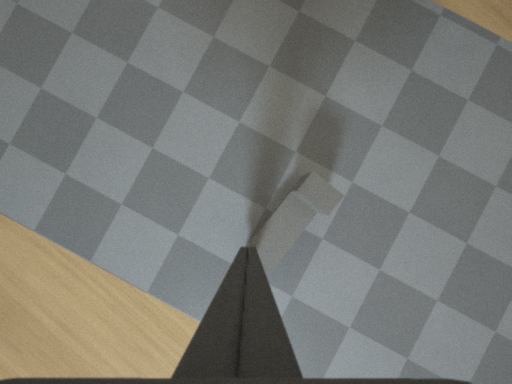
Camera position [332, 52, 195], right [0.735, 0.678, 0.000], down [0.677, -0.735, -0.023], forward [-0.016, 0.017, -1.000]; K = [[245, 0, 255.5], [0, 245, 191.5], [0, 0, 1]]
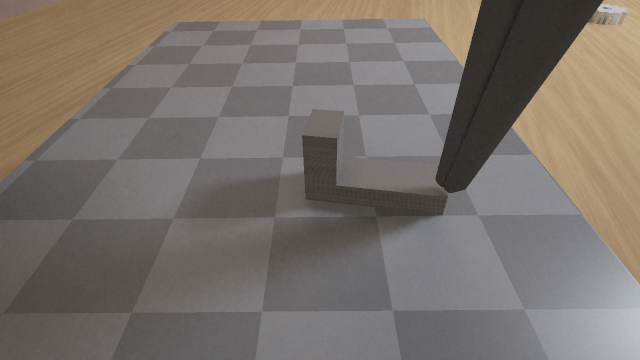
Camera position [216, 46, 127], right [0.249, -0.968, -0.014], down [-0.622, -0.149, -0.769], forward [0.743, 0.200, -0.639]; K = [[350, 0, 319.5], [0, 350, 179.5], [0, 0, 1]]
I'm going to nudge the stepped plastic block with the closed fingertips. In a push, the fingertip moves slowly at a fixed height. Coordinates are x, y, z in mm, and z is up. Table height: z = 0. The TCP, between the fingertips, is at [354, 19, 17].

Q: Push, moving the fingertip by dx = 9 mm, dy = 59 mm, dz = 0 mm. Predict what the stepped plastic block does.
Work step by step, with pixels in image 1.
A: The push goes from [248, 252] to [312, 200].
In image 1, it goes mostly right.
The center of mass is at [296, 212].
The push's line passes through the center of mass.
Pushing right, through the center of mass, slides it with almost no turn.
Answer: It slides along with almost no turn.
